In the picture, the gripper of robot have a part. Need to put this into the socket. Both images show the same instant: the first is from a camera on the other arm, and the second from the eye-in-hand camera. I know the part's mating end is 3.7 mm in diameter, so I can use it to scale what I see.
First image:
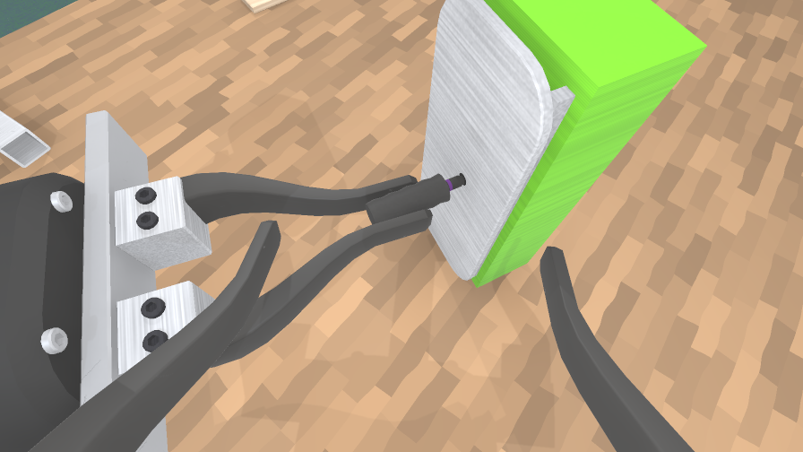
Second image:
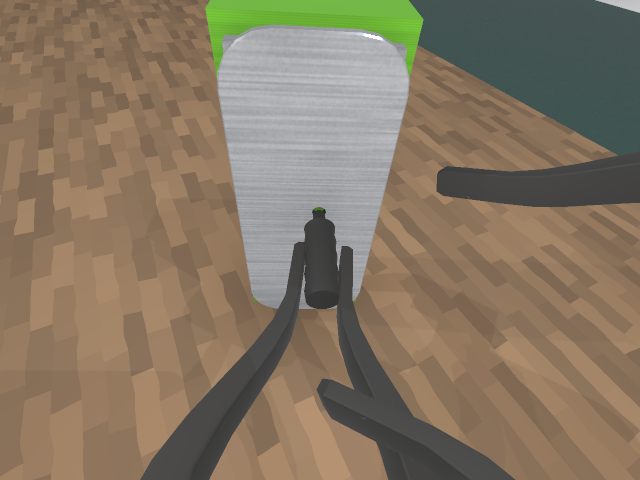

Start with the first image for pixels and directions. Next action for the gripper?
It's lined up and straight, so push it straight in.
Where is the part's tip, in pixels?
(462, 179)
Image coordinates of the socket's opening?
(462, 179)
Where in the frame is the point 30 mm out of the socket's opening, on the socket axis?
(373, 215)
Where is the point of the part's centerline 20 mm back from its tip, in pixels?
(404, 203)
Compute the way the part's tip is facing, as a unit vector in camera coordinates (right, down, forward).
[0.90, -0.38, 0.22]
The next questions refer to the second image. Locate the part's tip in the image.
(318, 212)
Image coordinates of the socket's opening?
(318, 212)
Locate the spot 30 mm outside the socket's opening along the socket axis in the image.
(322, 296)
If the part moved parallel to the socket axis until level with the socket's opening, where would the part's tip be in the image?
(318, 212)
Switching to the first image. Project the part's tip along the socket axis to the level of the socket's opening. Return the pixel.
(462, 179)
